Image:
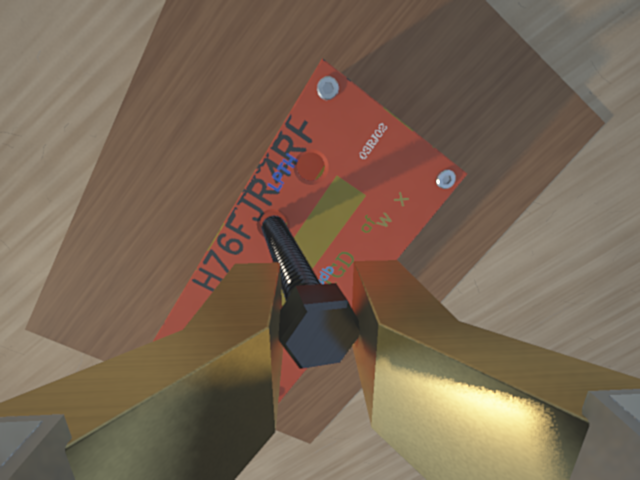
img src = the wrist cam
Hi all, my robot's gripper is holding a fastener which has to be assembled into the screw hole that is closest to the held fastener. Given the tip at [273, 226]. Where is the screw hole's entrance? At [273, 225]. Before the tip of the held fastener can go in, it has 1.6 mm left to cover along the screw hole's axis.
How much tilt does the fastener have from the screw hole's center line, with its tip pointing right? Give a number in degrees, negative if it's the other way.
-12
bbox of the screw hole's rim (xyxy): [259, 212, 286, 237]
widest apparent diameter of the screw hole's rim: 27 px
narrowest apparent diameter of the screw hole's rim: 25 px
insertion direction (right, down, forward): [-0.06, -0.37, 0.93]
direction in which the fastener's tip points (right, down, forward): [-0.28, -0.36, 0.89]
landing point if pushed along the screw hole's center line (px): [273, 224]
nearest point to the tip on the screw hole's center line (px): [273, 226]
